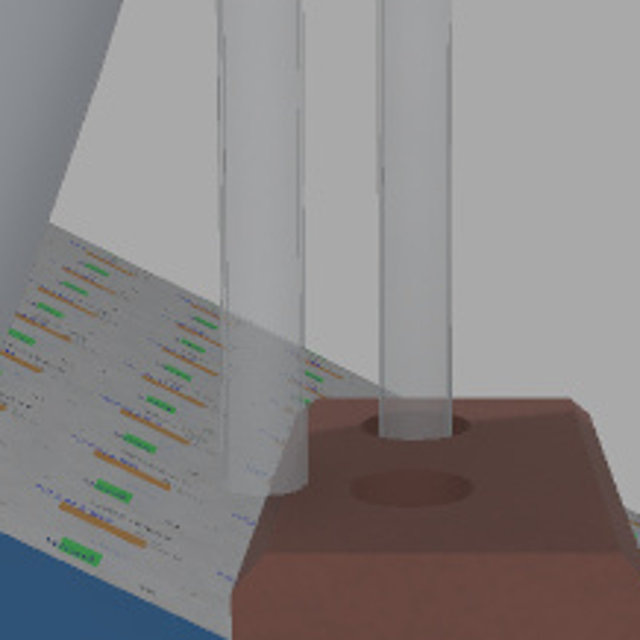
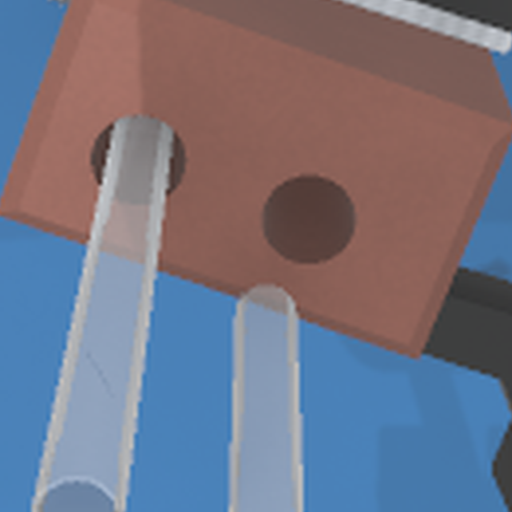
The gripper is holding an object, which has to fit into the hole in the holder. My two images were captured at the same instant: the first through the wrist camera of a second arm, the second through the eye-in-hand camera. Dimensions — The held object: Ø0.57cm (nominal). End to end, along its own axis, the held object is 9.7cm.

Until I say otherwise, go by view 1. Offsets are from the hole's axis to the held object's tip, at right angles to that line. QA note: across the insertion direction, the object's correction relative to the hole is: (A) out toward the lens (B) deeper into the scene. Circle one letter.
A
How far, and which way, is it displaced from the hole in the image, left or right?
10.0 mm left
